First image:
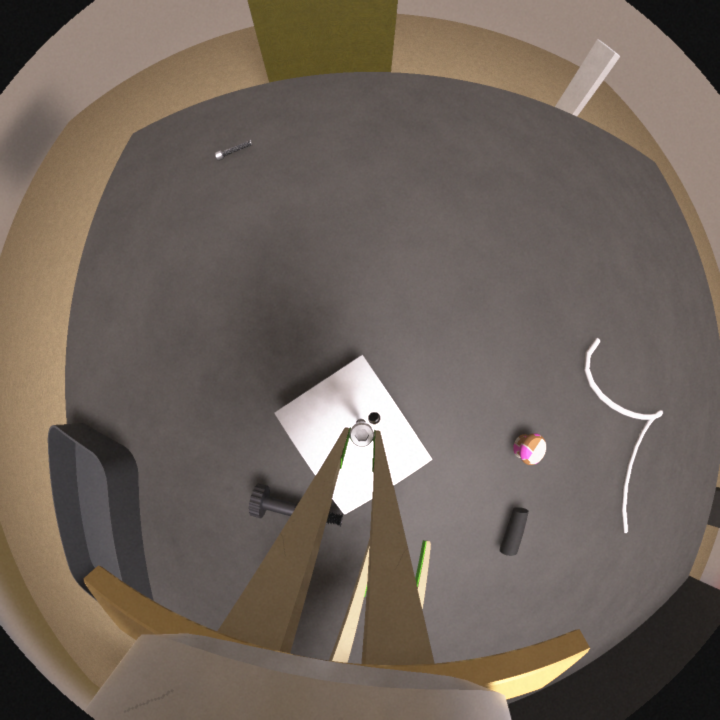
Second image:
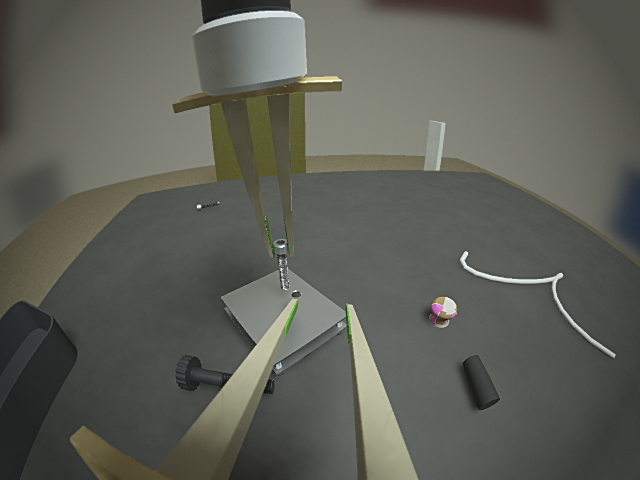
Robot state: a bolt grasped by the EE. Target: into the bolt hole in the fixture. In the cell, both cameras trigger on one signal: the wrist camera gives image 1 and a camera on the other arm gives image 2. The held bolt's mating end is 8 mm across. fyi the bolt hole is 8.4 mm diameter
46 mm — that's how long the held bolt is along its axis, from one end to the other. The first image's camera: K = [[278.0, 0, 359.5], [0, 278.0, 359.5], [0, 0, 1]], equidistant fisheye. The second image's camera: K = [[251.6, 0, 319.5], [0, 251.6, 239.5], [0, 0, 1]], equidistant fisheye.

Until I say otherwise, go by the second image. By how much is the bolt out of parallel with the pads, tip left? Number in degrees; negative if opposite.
3
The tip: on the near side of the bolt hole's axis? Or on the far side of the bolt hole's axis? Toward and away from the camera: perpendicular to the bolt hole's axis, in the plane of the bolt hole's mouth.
near side
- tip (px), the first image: (361, 424)
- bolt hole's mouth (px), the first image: (374, 418)
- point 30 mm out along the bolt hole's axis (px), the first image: (377, 423)
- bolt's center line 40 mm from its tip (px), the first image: (361, 433)
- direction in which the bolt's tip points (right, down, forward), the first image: [0.00, 0.11, 0.99]
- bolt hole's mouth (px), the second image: (296, 294)
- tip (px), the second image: (285, 287)
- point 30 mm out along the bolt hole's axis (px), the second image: (294, 267)
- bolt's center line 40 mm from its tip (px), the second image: (281, 248)
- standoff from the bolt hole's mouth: 12 mm
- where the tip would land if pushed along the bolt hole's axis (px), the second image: (286, 297)
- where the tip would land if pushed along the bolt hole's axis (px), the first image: (361, 422)
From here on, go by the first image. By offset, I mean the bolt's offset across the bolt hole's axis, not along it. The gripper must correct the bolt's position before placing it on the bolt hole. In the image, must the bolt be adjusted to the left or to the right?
To the right
